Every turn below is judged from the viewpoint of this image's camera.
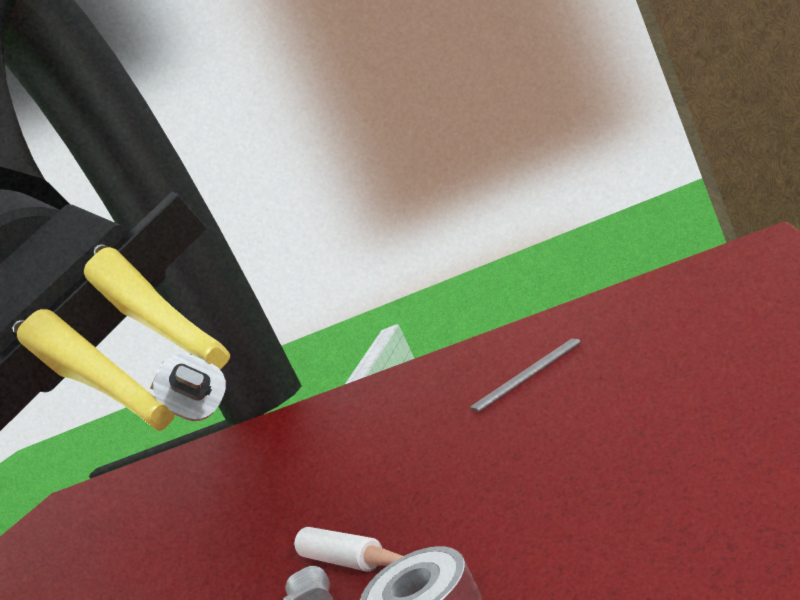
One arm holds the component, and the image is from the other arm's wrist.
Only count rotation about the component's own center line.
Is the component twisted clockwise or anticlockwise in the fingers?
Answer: anticlockwise
